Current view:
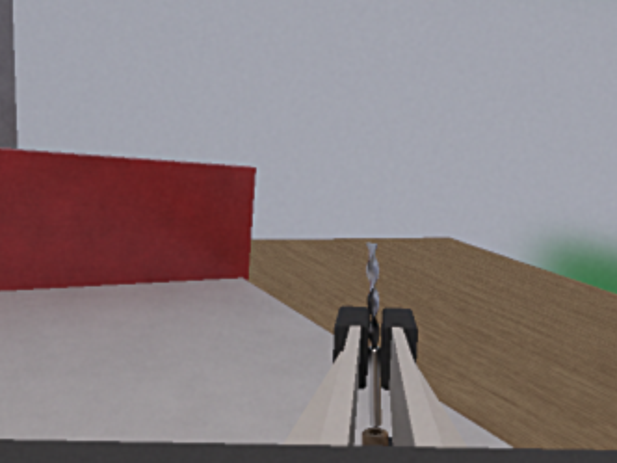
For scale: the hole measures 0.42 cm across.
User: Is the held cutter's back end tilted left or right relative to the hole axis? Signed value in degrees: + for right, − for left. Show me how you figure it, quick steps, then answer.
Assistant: Leading end at (375,425)
50 mm back along its center line: (372,265)
If it were straight, that would be at (382,263)
The difference has a component of 9.9 px left
At about 3.48 px/mm, that's 9.9 / 3.48 = 2.8 mm
Its back end leans asin(2.8 / 50) = 3° that way, so its leading end points right
Answer: -3
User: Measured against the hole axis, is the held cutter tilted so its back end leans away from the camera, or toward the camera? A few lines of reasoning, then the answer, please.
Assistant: If it were straight, the held cutter would be seen about 68° from end-on
It's seen about 63° from end-on
Its back end leans 68 - 63 = 5° toward the camera, so its leading end points away from the camera
Answer: toward
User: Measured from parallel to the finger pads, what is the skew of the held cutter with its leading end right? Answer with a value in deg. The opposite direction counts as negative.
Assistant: +3
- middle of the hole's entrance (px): (375,432)
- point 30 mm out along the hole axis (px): (379,337)
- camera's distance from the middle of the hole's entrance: 19.4 cm
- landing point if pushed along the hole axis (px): (375,433)
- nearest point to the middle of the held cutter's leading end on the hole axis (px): (375,424)
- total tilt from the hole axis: 6°
